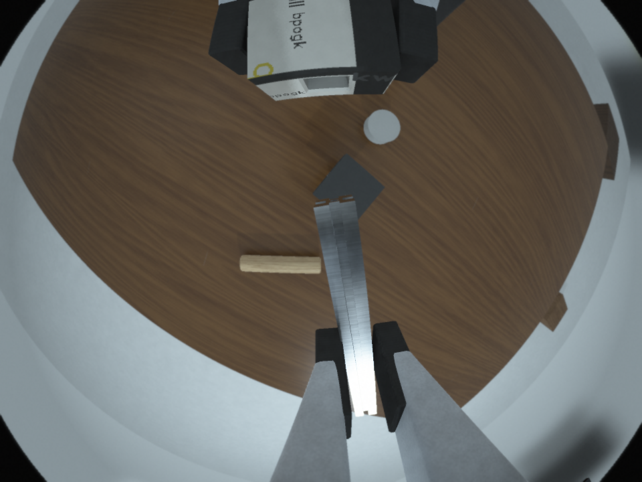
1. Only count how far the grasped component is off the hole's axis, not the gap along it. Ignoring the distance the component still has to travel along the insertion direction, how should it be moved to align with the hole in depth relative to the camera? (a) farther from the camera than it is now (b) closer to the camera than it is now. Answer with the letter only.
b
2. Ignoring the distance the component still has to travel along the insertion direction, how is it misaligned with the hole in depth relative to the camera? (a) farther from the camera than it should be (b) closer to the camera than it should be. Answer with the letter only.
a
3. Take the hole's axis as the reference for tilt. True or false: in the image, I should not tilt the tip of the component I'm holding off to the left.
True
